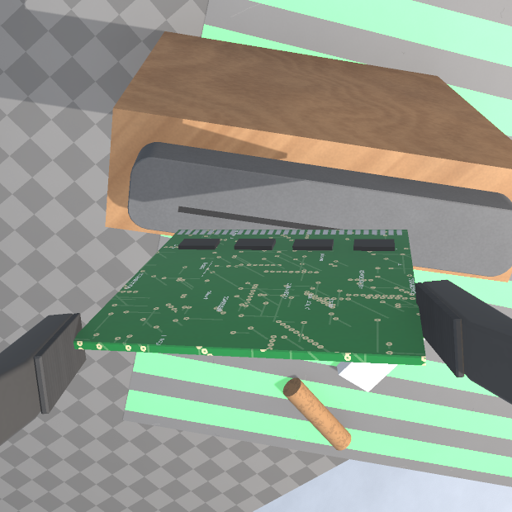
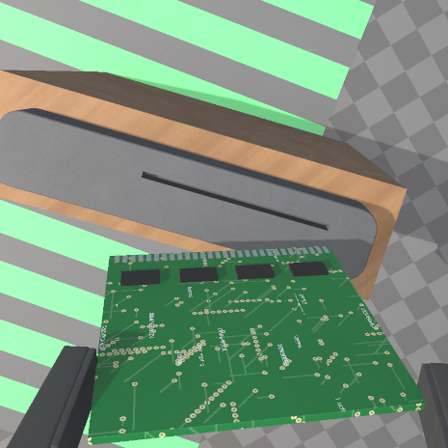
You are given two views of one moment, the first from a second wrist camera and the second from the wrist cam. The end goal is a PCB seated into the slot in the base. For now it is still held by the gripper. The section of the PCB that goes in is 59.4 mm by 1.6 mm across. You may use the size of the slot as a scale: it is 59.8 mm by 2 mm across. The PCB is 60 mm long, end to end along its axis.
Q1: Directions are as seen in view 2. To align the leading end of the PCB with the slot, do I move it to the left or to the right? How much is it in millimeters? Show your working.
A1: Leading end at (223, 253), slot at (236, 201)
Gap along the axis ≈ 22.6 mm
Pushed straight in, it lands at (227, 230)
Its miss has a component of 9.0 px to the left
Scale that way ≈ 3.24 px/mm
Offset = 9.0 / 3.24 = 2.8 mm
So: right, 2.8 mm
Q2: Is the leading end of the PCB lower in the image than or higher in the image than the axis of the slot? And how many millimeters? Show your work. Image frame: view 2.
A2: Leading end at (223, 253), slot at (236, 201)
Gap along the axis ≈ 22.6 mm
Pushed straight in, it lands at (227, 230)
Its miss has a component of 28.9 px toward the bottom of the picture
Scale that way ≈ 3.15 px/mm
Offset = 28.9 / 3.15 = 9.2 mm
So: lower, 9.2 mm
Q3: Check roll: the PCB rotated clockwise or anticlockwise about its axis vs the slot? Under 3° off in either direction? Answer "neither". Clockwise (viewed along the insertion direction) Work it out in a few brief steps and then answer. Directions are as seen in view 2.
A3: Across its leading end, its midline runs from (113, 258) to (324, 248)
Matched to the slot, that would run from (115, 233) to (319, 270)
So it's rolled about 14° anticlockwise
So: anticlockwise
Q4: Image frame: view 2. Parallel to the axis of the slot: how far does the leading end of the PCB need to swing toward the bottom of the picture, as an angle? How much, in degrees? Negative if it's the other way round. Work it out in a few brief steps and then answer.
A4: Leading end at (223, 253)
50 mm back along its center line: (257, 382)
If it were straight, that would be at (205, 339)
The difference has a component of 47.6 px toward the bottom of the picture
At about 5.02 px/mm, that's 47.6 / 5.02 = 9.5 mm
Its back end leans asin(9.5 / 50) = 11° that way, so its leading end points toward the top of the picture
So: +11
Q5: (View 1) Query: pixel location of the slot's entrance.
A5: (277, 223)
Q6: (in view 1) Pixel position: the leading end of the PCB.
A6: (288, 232)
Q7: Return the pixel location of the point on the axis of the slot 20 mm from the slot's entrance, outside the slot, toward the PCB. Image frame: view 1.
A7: (281, 258)
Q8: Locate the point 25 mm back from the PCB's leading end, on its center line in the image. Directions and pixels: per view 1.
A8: (272, 269)
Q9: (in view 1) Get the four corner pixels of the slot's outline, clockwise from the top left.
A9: (180, 206), (373, 233), (371, 239), (179, 212)
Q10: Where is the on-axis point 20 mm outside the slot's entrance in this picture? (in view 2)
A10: (233, 217)
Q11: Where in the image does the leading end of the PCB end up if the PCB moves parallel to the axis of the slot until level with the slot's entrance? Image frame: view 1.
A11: (283, 194)
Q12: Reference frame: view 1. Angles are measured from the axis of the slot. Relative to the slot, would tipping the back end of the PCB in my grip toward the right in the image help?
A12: Yes
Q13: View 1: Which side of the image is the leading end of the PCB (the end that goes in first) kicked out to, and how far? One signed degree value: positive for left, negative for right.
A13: -11°
